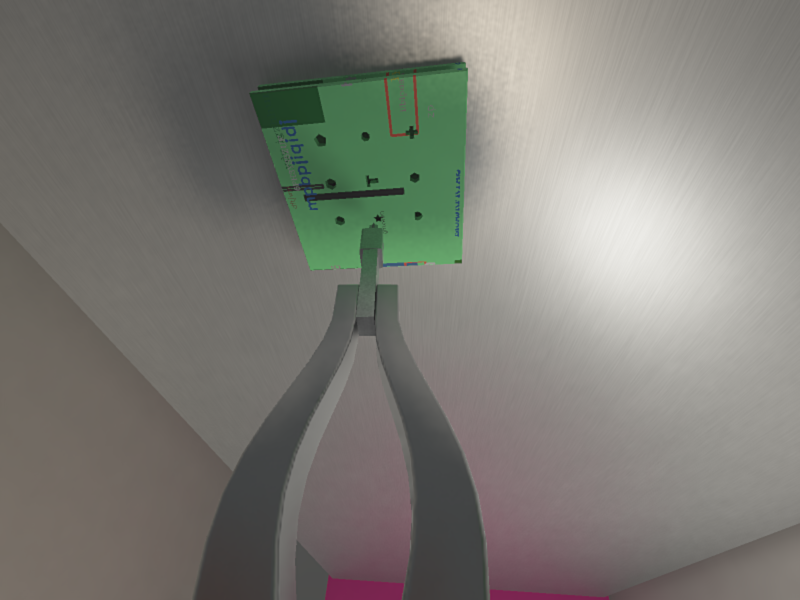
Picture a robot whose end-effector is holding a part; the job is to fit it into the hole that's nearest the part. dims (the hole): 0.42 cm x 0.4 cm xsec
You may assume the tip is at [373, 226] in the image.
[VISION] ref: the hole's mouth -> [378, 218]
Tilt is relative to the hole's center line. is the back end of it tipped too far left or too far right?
right
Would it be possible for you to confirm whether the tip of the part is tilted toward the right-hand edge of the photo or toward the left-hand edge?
It is tilted toward the left-hand edge.
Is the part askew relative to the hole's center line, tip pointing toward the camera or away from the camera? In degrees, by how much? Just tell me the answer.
away, 1 deg
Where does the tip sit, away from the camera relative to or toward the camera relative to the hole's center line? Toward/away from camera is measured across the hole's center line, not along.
toward
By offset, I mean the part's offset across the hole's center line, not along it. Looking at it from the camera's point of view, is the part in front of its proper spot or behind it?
front
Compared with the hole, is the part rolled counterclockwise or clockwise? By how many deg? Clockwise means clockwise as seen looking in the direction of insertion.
Can't tell exactly from this view: probably between 27 deg clockwise and 5 deg counterclockwise. A closer look or another angle would help.
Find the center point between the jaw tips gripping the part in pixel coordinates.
[369, 292]
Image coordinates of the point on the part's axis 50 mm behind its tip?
[367, 306]
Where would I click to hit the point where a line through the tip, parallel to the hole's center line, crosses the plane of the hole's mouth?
[375, 216]
